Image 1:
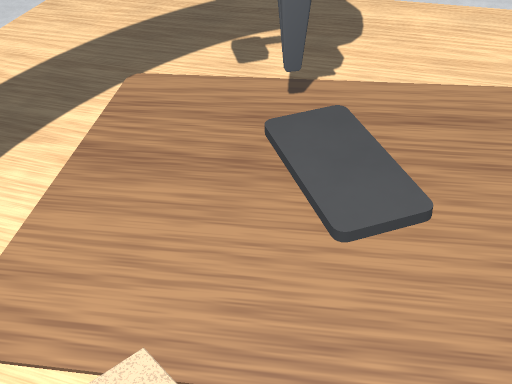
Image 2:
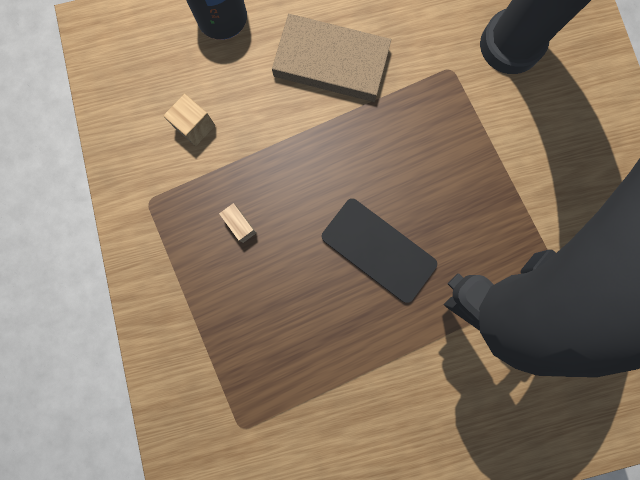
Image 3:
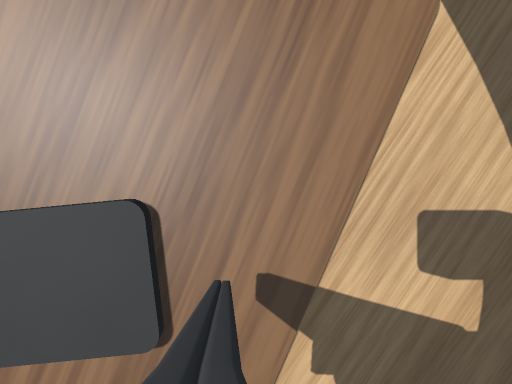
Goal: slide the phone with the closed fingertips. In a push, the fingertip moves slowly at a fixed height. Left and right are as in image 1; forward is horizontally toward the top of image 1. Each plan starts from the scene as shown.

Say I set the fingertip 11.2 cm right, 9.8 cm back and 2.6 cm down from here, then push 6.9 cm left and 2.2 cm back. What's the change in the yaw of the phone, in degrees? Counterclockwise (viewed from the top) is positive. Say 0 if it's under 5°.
-19

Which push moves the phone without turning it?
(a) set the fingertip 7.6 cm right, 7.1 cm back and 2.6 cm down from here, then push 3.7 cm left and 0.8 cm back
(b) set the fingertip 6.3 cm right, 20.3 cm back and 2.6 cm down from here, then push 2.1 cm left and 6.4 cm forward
(b)

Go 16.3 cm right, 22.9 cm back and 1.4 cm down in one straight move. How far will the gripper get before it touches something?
About 26.3 cm

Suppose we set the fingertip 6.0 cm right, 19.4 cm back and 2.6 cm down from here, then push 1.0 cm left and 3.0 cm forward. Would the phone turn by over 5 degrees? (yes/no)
no

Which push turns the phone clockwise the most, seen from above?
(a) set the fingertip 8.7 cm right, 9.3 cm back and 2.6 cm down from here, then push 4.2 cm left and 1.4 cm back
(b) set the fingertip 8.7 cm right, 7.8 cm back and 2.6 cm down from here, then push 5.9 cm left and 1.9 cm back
(a)

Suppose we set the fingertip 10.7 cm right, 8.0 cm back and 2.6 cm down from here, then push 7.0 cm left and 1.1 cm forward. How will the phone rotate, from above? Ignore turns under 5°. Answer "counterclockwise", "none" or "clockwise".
counterclockwise

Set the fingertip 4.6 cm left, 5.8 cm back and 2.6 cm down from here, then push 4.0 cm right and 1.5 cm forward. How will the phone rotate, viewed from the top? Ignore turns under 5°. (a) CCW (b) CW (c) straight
b

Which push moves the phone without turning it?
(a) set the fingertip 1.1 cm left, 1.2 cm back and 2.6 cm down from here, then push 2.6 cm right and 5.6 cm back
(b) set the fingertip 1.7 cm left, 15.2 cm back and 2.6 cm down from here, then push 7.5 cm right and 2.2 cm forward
(a)

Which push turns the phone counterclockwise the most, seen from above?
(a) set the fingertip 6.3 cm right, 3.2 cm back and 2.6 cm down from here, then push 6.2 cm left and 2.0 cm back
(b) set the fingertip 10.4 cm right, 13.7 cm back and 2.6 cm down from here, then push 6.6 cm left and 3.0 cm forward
(a)

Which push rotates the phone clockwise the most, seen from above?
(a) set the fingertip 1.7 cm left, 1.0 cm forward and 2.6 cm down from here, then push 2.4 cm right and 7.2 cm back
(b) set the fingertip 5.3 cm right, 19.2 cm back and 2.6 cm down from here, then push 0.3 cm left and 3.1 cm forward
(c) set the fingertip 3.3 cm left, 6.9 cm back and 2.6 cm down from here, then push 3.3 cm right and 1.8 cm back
(c)
